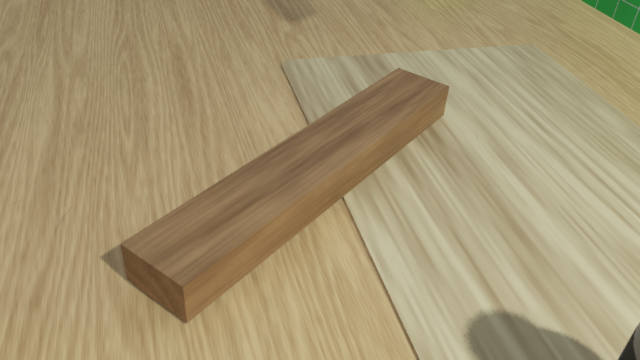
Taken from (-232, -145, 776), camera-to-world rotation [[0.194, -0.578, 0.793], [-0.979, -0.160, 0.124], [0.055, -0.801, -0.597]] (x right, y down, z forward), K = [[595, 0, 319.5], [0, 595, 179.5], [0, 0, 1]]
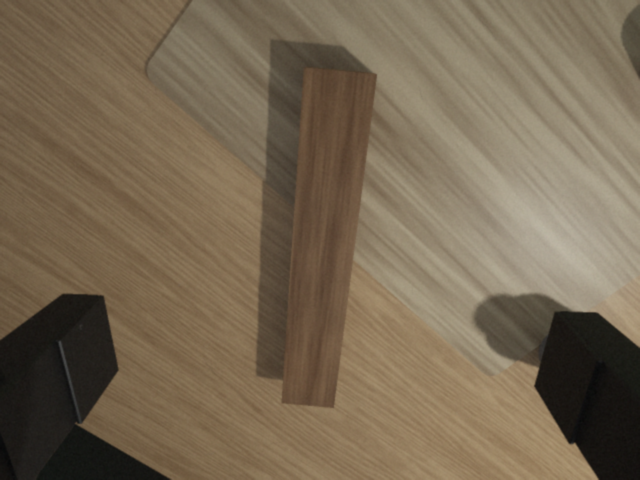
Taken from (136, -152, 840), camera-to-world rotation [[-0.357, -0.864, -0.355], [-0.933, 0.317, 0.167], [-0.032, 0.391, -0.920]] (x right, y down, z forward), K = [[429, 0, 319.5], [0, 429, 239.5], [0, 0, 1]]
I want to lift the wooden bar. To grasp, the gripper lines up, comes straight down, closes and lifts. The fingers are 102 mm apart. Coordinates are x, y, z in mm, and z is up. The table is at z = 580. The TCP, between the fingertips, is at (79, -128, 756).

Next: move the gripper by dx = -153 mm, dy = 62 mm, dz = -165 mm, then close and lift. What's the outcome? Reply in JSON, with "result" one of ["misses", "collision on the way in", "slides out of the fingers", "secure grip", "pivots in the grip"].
{"result": "secure grip"}
